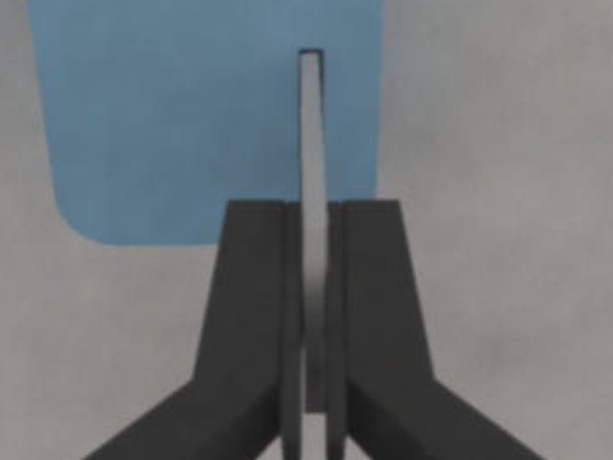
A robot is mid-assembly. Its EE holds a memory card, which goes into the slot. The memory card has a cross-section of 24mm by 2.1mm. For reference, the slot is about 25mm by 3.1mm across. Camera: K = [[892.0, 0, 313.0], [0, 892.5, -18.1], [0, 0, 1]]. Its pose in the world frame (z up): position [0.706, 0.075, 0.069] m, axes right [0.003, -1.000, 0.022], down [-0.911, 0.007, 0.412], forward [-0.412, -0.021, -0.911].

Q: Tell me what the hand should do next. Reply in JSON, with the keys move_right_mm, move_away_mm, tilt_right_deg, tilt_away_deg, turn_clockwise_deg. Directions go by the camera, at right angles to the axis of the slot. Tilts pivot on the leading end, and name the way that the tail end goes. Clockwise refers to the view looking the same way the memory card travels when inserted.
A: {"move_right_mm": 0.2, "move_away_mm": -0.1, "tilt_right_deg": 0, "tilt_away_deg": 0, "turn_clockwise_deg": 0}

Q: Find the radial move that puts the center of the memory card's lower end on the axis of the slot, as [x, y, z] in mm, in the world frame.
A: [0.1, -0.2, 0.0]

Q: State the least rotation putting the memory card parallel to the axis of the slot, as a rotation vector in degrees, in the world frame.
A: [0, 0, 0]

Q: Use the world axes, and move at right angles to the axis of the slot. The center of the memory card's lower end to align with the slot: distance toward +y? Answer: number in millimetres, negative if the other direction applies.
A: -0.2
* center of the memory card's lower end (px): (309, 135)
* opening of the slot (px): (311, 134)
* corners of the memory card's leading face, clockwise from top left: (300, 53), (317, 53), (317, 210), (301, 211)
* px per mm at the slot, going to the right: 7.8
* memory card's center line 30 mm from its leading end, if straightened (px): (314, 310)
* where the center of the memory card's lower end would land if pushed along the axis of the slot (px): (309, 134)
